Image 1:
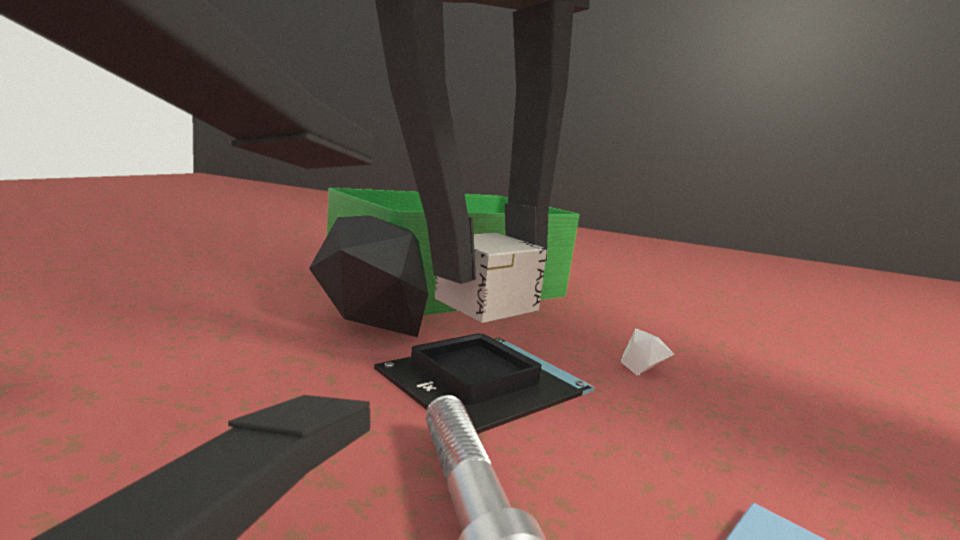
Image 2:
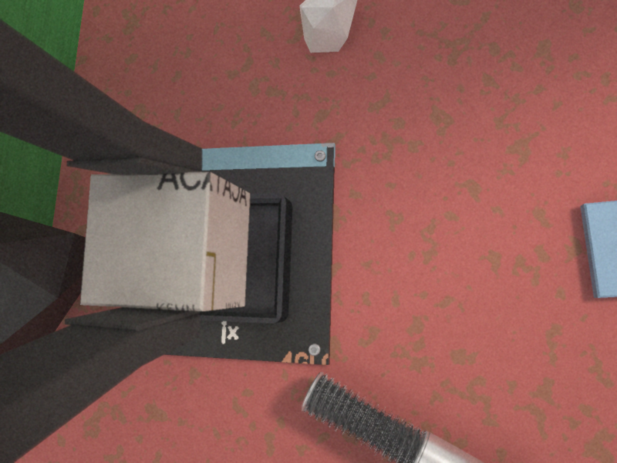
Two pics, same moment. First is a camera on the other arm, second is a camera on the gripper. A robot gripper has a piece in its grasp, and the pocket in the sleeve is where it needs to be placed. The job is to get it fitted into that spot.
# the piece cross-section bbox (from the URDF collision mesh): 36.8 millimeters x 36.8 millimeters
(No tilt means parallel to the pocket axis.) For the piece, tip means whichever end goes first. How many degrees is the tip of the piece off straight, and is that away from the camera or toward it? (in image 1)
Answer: 2°, away from the camera

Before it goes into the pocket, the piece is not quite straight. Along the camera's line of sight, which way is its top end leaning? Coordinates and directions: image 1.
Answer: Toward the camera

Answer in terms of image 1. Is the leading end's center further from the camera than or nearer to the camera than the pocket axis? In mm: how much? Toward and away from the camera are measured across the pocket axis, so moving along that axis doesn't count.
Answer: Nearer, 2 mm

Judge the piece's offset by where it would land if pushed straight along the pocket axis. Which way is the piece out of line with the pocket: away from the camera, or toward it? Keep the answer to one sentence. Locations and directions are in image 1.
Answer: It is out of line toward the camera.

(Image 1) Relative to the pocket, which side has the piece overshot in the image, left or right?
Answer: Right

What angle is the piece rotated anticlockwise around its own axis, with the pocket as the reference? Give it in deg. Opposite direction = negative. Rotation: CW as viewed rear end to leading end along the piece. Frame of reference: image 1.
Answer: -1
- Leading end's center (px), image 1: (486, 305)
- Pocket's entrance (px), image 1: (476, 356)
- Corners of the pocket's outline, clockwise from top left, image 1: (418, 347), (480, 335), (535, 364), (471, 382)
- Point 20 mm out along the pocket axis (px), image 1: (481, 319)
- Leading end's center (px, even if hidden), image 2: (196, 248)
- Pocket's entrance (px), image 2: (222, 256)
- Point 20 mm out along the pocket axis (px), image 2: (200, 251)
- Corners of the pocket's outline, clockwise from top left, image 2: (176, 203), (277, 202), (272, 314), (169, 309)
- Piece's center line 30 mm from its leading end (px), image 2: (147, 240)
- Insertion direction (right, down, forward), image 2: [0.23, 0.15, 0.96]
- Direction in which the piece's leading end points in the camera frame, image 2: [0.23, 0.11, 0.97]
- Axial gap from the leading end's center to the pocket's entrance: 28 mm
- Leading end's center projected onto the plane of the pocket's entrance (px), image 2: (228, 256)
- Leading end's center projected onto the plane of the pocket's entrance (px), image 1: (479, 357)
